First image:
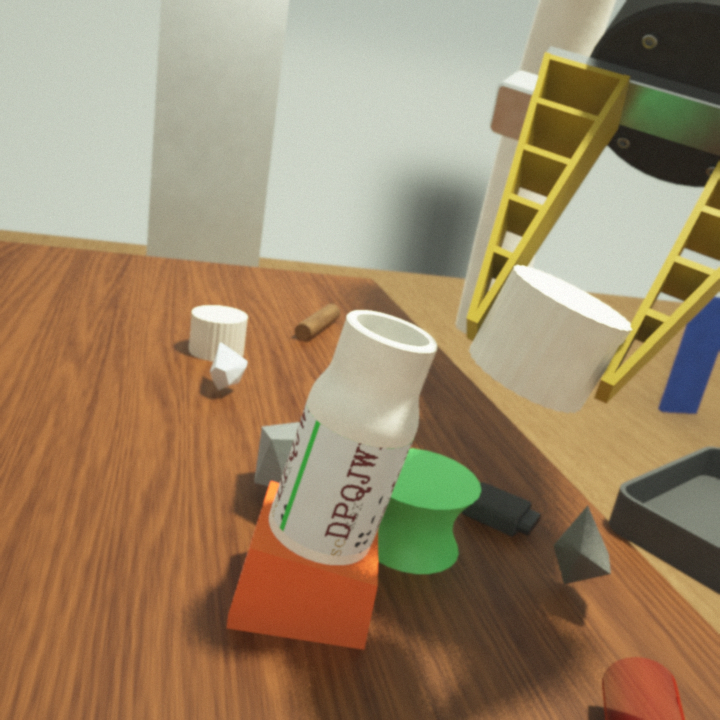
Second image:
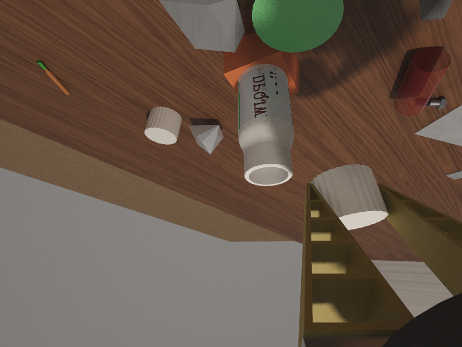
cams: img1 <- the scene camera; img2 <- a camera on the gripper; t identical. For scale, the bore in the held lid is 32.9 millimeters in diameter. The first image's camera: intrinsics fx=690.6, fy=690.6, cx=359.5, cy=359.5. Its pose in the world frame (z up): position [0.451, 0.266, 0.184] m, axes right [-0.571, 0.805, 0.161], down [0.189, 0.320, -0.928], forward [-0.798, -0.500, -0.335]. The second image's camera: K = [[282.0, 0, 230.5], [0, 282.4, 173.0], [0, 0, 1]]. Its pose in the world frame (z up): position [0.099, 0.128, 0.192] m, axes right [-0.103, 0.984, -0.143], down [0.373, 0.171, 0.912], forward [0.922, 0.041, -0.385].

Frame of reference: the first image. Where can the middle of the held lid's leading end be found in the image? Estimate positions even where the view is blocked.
(524, 376)
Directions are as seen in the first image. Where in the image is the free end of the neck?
(393, 329)
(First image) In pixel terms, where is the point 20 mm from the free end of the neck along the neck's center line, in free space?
(414, 272)
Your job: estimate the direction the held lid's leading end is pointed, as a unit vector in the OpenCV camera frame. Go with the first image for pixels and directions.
[-0.41, 0.84, 0.36]
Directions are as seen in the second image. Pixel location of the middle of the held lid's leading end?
(339, 179)
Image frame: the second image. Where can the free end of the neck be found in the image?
(268, 176)
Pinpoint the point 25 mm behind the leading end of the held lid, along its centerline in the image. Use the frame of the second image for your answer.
(352, 217)
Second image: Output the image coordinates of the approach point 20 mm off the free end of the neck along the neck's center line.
(270, 205)
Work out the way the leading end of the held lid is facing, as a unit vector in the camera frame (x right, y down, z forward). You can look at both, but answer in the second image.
[-0.11, -0.88, 0.45]
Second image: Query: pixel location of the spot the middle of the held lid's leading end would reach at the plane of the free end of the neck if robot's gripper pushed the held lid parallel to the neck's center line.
(338, 173)
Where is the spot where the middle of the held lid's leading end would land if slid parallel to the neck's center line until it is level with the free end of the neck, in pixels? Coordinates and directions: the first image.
(519, 387)
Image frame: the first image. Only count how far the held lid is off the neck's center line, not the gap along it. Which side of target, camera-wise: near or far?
Near.
